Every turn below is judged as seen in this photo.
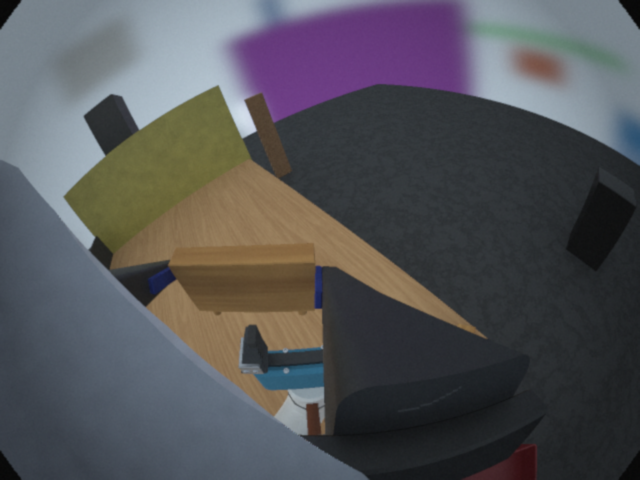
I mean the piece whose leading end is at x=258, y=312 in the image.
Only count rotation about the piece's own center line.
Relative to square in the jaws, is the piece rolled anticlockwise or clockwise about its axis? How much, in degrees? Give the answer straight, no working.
4° anticlockwise
